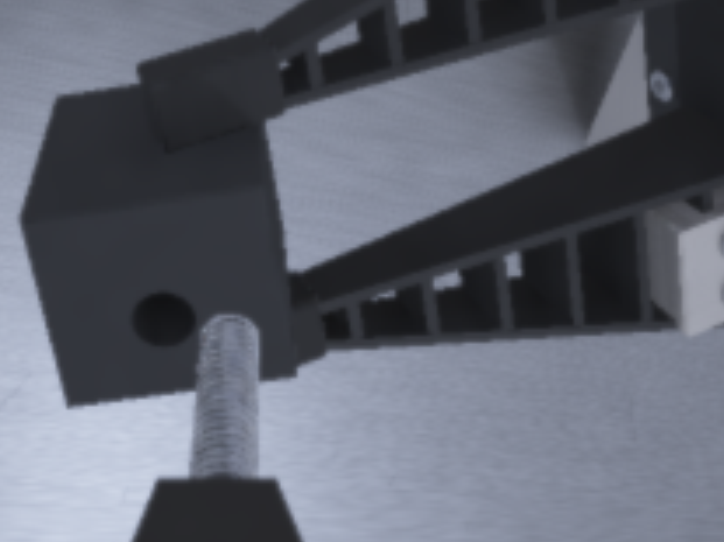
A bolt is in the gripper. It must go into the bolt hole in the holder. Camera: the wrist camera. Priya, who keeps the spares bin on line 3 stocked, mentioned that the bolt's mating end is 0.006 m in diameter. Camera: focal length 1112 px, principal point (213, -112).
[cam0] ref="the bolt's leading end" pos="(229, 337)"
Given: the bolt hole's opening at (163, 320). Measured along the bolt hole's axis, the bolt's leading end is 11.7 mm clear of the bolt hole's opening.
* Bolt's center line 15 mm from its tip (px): (224, 456)
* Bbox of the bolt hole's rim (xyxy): [131, 292, 196, 347]
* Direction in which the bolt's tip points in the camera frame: [0.05, -0.30, 0.95]
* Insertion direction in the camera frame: [0.01, -0.29, 0.96]
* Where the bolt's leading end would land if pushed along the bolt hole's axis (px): (229, 264)

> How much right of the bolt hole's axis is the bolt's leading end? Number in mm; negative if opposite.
+7.0

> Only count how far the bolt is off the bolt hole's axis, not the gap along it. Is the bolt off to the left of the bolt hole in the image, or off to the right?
It's off to the right.

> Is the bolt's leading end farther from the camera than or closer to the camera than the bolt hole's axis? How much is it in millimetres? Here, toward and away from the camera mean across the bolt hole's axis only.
Closer, 7.5 mm

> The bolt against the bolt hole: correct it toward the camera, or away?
away

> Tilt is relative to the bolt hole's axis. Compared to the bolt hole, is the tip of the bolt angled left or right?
Right.

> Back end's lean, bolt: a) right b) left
b
